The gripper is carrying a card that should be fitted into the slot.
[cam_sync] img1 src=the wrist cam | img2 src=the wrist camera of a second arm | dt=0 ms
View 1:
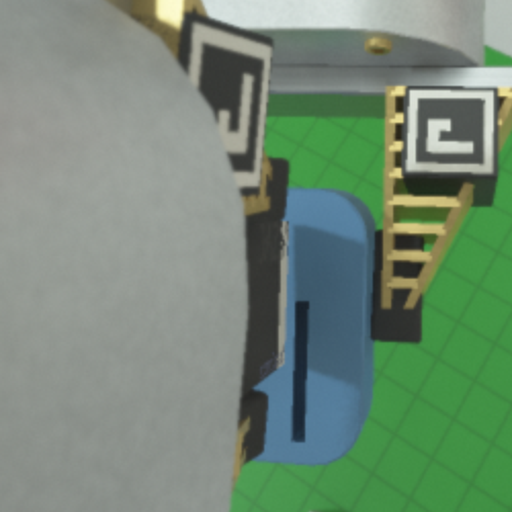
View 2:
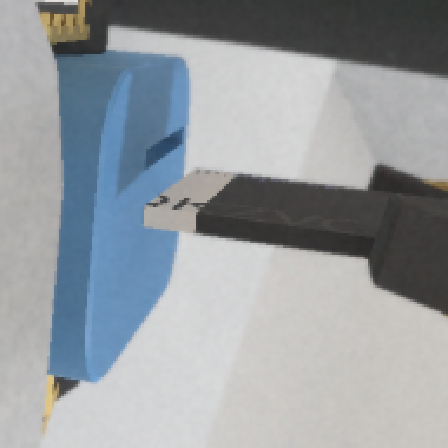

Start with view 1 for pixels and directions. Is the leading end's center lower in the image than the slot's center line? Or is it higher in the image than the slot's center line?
Higher
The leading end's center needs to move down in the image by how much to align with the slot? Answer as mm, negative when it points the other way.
14.3
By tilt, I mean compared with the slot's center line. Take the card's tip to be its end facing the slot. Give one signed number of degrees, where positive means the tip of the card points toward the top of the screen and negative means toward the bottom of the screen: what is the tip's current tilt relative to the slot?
-2.9
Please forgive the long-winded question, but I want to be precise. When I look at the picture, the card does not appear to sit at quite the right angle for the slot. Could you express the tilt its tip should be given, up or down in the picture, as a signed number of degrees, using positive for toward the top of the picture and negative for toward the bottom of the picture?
+2.9°
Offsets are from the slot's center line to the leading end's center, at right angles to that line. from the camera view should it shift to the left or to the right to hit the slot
to the right
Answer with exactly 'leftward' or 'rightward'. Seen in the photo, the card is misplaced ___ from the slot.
leftward
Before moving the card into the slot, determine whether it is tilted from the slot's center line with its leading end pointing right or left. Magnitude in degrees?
Left, 0.3 deg
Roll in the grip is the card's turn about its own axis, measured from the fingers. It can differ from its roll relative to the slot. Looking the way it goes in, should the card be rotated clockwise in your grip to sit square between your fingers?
Yes
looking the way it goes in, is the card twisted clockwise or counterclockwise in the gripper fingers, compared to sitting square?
counterclockwise
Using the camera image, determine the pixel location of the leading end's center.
(280, 291)
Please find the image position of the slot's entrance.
(300, 371)
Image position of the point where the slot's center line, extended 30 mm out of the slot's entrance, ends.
(257, 420)
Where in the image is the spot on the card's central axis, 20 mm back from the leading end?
(252, 302)
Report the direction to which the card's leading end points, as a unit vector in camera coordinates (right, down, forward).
[0.14, 0.10, 0.98]
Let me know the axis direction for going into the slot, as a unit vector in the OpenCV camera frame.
[0.15, 0.05, 0.99]
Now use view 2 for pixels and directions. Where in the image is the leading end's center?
(170, 194)
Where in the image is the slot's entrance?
(166, 146)
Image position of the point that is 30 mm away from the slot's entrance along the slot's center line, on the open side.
(409, 174)
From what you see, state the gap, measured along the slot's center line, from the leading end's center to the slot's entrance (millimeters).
3.6 mm
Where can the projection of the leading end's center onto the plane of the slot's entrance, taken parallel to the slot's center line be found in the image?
(139, 189)
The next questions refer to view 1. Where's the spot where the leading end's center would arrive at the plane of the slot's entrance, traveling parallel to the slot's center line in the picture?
(285, 288)
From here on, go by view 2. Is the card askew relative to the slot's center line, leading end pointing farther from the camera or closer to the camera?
Farther
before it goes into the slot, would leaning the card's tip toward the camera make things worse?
no
